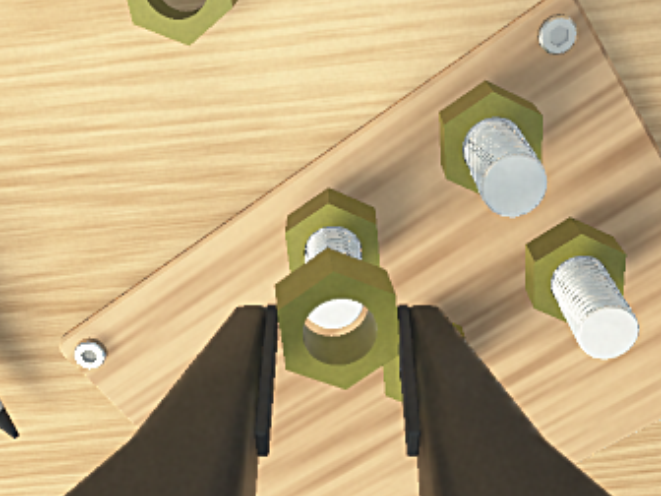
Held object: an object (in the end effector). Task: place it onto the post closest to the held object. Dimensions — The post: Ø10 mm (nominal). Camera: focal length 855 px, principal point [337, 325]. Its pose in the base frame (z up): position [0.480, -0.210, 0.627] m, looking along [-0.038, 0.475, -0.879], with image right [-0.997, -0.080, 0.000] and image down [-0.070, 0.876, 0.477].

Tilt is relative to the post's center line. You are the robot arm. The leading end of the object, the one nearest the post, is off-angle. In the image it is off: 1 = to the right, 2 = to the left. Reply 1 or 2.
2

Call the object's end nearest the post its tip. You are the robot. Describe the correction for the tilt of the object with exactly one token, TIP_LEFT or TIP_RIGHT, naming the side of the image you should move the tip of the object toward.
TIP_RIGHT

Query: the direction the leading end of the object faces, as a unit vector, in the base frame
[0.11, 0.02, -0.99]

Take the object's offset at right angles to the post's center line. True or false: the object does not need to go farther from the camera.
False

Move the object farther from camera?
Yes

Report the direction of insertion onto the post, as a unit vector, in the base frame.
[0.00, 0.00, -1.00]

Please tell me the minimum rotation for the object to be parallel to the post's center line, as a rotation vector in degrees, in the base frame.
[-1, 6, 0]

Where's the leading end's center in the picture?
[333, 305]

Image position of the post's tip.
[332, 302]

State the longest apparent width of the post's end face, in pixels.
61 px

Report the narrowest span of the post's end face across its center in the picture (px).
54 px

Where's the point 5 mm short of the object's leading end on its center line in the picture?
[337, 321]

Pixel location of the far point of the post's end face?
[332, 329]

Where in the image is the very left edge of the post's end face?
[302, 302]

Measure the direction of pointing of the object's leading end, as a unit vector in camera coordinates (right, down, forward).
[-0.11, -0.47, 0.88]

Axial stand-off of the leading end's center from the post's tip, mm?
9 mm

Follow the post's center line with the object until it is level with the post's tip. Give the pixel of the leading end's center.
[333, 278]

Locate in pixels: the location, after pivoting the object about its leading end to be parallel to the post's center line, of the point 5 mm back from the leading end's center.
[333, 321]

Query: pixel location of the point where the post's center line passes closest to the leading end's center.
[332, 329]

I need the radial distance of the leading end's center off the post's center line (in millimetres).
4 mm
